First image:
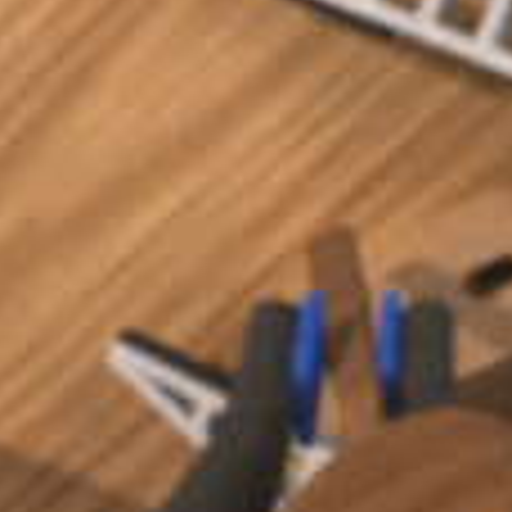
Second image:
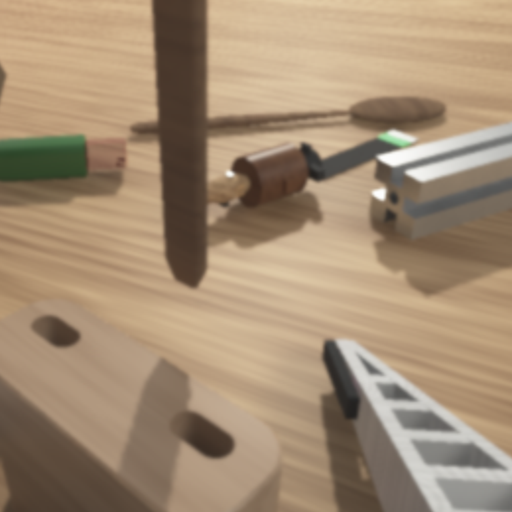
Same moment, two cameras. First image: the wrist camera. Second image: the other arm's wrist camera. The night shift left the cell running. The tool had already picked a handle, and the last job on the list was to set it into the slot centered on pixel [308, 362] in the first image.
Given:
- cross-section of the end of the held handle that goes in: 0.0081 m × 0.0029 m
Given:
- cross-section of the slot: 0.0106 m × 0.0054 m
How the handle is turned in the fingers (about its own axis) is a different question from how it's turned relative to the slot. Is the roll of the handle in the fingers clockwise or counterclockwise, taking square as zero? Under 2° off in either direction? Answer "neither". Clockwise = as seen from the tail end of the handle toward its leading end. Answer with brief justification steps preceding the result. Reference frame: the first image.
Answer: Across its leading end, its midline runs from x=315, y=244 to x=341, y=228
Square in the fingers, that would run from x=313, y=236 to x=343, y=235
So it's rolled about 30° counterclockwise
Answer: Counterclockwise
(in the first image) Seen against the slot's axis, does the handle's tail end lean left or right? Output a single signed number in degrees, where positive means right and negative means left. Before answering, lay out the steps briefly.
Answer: Leading end at x=328, y=236
50 mm back along its center line: x=343, y=319
If it were straight, that would be at x=293, y=302
The difference has a component of 49.7 px right
At about 7.85 px/mm, that's 49.7 / 7.85 = 6.3 mm
Its tail end leans asin(6.3 / 50) = 7° that way, so its leading end points left
Answer: 7
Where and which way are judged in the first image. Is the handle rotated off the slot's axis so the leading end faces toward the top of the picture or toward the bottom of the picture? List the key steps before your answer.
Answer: Leading end at x=328, y=236
50 mm back along its center line: x=343, y=319
If it were straight, that would be at x=293, y=302
The difference has a component of 18.2 px toward the bottom of the picture
At about 7.78 px/mm, that's 18.2 / 7.78 = 2.3 mm
Its tail end leans asin(2.3 / 50) = 3° that way, so its leading end points toward the top of the picture
Answer: Up
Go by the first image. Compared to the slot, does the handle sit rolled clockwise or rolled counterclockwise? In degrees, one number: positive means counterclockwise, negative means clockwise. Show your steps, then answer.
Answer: Across its leading end, its midline runs from x=315, y=244 to x=341, y=228
Matched to the slot, that would run from x=314, y=242 to x=341, y=229
So it's rolled about 5° counterclockwise
Answer: 5
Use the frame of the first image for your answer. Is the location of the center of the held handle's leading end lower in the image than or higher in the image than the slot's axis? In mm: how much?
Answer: 22.5 mm higher
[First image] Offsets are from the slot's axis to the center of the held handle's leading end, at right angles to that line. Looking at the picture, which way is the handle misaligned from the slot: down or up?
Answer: Up
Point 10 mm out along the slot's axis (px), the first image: x=302, y=378
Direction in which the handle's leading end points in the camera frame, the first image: [-0.13, -0.20, 0.97]
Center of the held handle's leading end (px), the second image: x=186, y=281
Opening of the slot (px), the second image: x=55, y=330
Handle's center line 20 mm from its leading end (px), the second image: x=183, y=182
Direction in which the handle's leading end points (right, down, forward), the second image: [0.05, 0.75, 0.66]
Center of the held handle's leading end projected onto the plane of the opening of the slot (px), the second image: x=187, y=315
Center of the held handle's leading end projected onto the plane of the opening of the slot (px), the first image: x=331, y=229
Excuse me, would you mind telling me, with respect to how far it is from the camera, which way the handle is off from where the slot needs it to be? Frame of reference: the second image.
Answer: Too far from the camera
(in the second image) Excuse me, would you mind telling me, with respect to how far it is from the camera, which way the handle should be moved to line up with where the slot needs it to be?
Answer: Nearer the camera
